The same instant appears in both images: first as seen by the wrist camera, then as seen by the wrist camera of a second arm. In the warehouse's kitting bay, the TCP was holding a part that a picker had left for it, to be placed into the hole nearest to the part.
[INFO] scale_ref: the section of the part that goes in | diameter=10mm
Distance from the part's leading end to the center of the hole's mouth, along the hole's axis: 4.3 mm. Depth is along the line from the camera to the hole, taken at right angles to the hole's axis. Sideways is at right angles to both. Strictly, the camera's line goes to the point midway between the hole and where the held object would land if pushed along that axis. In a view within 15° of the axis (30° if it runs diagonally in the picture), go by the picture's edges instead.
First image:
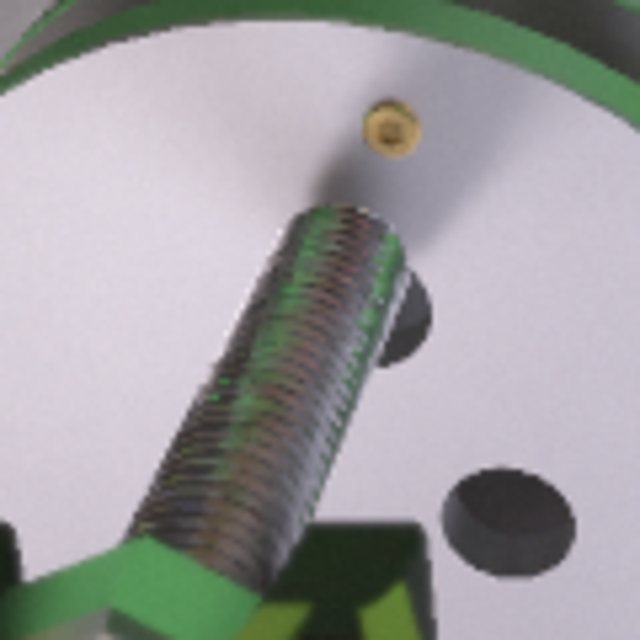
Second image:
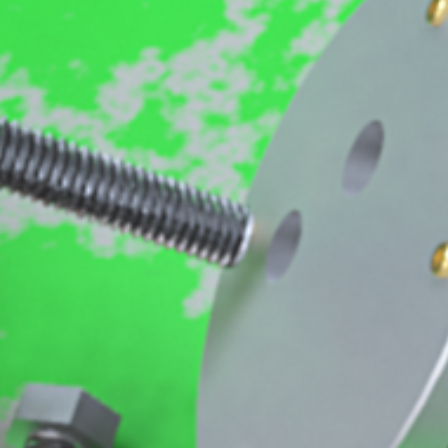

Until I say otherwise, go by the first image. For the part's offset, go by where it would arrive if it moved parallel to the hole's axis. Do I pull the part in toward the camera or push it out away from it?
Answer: Push it out away from the camera, 5.8 mm.
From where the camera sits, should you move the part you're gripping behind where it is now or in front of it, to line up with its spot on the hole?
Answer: Behind
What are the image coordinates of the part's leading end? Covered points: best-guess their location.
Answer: (343, 260)
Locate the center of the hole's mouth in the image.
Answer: (360, 307)
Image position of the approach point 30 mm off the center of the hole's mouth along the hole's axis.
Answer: (264, 528)
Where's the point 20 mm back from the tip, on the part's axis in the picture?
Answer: (278, 401)
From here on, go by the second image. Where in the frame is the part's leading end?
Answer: (239, 239)
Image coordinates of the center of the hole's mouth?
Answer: (283, 245)
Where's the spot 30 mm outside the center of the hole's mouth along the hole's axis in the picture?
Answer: (82, 173)
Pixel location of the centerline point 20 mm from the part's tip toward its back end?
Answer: (108, 191)
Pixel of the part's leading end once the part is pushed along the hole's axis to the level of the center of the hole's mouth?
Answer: (266, 248)
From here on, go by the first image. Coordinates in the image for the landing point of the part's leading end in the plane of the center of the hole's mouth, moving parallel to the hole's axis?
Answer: (356, 233)
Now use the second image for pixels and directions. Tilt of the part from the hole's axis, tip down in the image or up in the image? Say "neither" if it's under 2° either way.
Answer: neither
